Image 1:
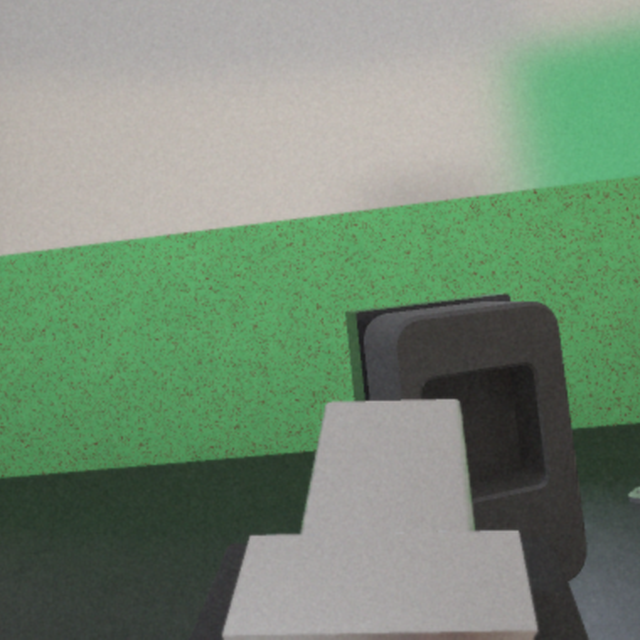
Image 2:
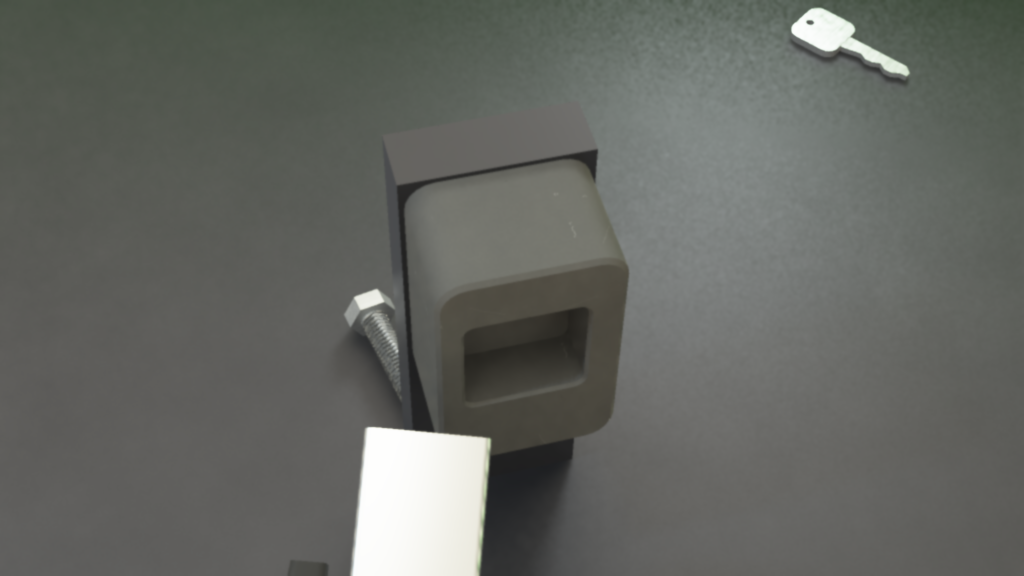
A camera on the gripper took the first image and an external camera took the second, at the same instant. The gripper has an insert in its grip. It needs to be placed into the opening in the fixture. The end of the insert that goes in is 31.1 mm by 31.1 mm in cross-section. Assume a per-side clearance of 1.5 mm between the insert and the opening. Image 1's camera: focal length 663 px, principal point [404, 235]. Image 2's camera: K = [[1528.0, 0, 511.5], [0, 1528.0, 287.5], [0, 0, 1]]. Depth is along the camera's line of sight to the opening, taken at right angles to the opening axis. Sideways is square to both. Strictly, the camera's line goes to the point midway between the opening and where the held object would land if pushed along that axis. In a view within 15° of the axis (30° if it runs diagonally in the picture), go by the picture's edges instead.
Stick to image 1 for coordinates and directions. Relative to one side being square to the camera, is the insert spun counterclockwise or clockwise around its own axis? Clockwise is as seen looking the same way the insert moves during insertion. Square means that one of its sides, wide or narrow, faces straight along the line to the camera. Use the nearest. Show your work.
Across its tip, its midline runs from [329, 456] to [461, 454]
Square to the camera, that would run from [329, 453] to [460, 457]
So it's rolled about 4° counterclockwise
Answer: counterclockwise

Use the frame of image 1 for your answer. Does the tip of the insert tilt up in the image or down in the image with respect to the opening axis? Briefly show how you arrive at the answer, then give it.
Tip at [395, 455]
30 mm back along its center line: [391, 561]
If it were straight, that would be at [434, 489]
The difference has a component of 86.6 px down in the image
At about 5.48 px/mm, that's 86.6 / 5.48 = 15.8 mm
Its tail end leans asin(15.8 / 30) = 32° that way, so its tip points up in the image
Answer: up

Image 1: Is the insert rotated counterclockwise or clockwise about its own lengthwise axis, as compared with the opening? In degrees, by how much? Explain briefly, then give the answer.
Across its tip, its midline runs from [329, 456] to [461, 454]
Matched to the opening, that would run from [329, 457] to [461, 453]
So it's rolled about 1° clockwise
Answer: clockwise, 1°

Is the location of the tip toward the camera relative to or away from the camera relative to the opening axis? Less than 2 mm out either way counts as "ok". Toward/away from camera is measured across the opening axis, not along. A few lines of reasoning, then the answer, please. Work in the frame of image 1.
Image 1: tip at [395, 455], opening at [486, 433]
Image 2: tip at [427, 440], opening at [526, 358]
Let g be the gap along the axis, d the offset away from image 1's camera, and s the offset downward in image 1
s ≈ 16.7 mm
In image 1 it looks -17.4 mm out along the axis: 0.42 g + 0.9 d - 0.09 s = -17.4
In image 2 it looks 11.9 mm out along the axis: 0.82 g + 0.44 d + 0.36 s = 11.9
Solving: g = 22.2 mm, d = -28.0 mm
Answer: toward
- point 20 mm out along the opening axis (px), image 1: [517, 448]
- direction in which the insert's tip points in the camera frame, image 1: [0.01, -0.38, 0.93]
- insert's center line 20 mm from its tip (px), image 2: [420, 519]
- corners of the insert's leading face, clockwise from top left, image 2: [364, 427], [491, 438], [485, 453], [367, 442]
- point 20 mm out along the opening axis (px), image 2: [546, 418]
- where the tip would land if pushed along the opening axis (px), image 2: [409, 372]
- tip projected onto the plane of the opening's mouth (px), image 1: [374, 437]
